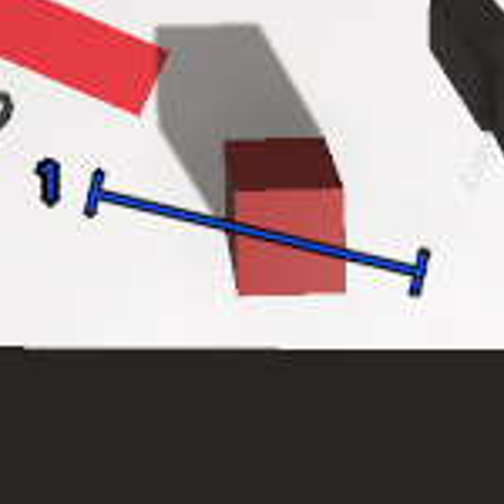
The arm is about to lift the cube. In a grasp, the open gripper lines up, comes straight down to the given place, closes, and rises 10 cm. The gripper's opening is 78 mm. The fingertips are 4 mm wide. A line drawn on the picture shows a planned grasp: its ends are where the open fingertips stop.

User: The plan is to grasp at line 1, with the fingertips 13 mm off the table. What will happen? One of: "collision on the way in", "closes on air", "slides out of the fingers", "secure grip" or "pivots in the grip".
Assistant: secure grip
